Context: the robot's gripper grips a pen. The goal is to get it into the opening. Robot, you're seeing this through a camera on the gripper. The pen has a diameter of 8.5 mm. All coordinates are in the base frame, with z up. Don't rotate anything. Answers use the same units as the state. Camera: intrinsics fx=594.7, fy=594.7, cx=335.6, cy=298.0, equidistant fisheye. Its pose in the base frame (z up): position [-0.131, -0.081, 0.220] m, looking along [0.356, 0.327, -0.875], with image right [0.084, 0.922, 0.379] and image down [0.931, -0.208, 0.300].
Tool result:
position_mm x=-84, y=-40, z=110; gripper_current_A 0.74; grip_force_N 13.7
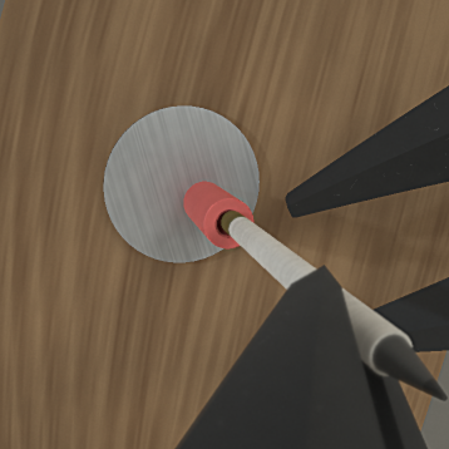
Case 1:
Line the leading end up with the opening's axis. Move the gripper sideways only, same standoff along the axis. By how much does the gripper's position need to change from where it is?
x=1, y=-1, z=0
